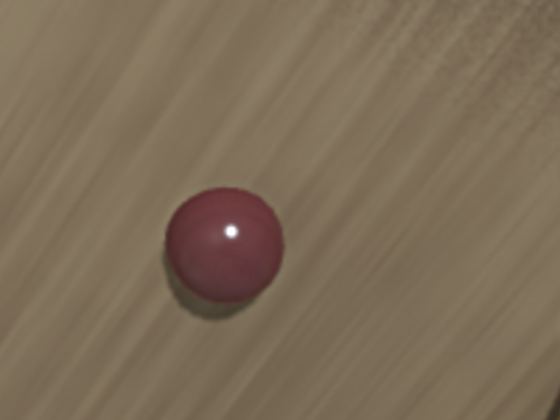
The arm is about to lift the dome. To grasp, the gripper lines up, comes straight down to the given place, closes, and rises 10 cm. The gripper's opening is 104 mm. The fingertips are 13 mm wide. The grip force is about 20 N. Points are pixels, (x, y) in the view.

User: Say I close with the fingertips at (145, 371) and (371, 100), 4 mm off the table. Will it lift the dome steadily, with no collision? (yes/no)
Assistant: yes
